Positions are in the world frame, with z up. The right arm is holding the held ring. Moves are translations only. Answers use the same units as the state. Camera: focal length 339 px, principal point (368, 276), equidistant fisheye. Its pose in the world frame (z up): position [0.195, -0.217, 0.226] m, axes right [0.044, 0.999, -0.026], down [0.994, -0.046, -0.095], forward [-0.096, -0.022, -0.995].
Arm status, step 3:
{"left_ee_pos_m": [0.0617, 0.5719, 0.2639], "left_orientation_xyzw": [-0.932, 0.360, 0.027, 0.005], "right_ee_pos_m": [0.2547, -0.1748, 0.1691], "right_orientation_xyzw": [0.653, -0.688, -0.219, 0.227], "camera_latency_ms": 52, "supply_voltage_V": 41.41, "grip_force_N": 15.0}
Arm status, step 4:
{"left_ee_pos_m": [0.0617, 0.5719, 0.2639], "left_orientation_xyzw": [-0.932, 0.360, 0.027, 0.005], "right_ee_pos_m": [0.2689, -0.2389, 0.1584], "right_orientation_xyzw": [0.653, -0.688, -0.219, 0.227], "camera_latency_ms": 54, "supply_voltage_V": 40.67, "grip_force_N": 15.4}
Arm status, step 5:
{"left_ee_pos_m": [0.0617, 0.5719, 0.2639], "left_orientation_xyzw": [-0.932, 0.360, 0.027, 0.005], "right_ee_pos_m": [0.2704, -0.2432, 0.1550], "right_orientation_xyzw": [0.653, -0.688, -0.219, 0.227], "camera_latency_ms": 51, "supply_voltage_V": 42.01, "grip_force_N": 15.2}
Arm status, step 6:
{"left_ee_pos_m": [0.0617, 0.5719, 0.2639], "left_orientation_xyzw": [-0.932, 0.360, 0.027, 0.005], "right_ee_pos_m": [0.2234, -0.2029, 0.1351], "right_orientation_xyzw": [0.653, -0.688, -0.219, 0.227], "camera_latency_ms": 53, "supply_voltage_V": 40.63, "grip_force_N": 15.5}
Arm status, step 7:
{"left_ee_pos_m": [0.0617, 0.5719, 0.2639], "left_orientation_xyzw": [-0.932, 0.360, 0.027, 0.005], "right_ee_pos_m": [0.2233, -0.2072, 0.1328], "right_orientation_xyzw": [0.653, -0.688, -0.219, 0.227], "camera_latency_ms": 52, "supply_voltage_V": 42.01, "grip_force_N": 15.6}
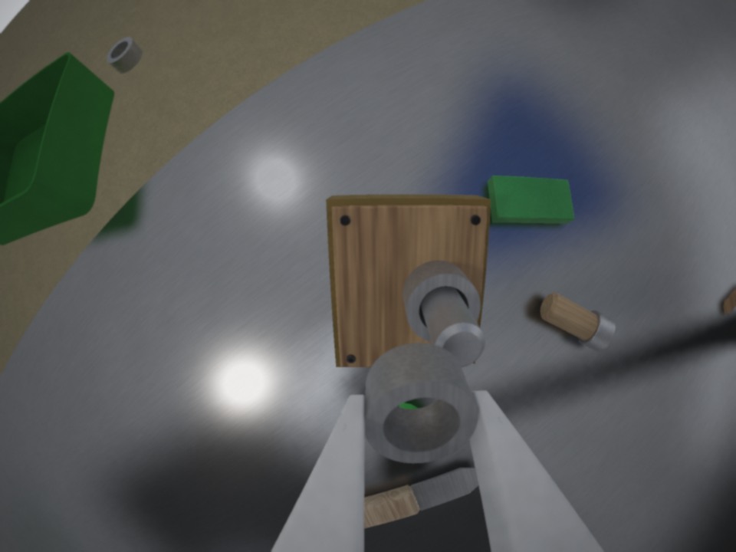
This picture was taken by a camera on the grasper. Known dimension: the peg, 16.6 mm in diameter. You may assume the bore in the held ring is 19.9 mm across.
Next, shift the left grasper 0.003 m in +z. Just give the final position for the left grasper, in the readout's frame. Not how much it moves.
[0.0617, 0.5719, 0.2669]
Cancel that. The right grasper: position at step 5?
[0.2704, -0.2432, 0.1550]
